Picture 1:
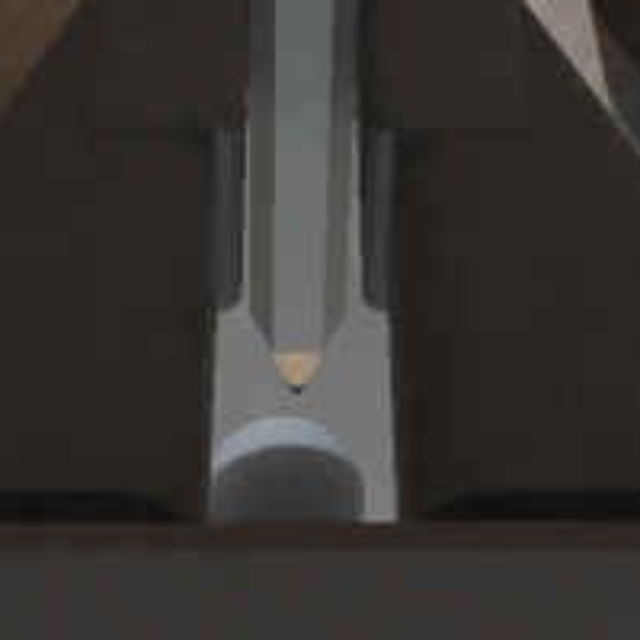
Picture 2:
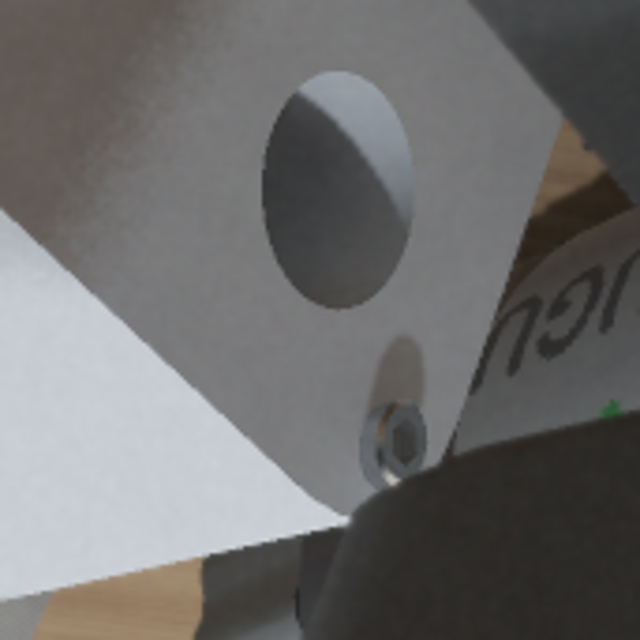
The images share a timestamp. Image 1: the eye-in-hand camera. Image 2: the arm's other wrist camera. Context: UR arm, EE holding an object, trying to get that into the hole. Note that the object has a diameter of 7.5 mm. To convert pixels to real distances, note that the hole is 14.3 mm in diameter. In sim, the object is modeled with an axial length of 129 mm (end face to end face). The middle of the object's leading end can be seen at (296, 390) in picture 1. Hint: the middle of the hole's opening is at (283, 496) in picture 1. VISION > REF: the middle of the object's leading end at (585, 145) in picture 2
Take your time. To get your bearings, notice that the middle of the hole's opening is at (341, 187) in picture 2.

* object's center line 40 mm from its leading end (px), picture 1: (302, 60)
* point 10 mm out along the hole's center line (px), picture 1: (284, 431)
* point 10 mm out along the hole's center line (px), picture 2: (480, 152)
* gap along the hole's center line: 17.1 mm
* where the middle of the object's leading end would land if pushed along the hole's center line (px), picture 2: (345, 205)
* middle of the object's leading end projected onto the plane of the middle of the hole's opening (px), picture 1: (292, 503)
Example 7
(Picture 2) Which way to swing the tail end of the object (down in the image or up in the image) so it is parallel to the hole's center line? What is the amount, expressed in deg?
0°
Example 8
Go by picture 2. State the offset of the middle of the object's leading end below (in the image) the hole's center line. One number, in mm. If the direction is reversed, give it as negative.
1.1
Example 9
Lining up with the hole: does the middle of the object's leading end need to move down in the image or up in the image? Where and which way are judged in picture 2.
up
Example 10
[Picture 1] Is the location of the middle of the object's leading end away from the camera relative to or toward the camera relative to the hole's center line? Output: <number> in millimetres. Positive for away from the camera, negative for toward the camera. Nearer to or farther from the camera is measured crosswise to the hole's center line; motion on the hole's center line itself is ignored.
-0.7
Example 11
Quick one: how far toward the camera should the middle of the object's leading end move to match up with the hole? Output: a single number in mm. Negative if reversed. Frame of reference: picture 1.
-0.7
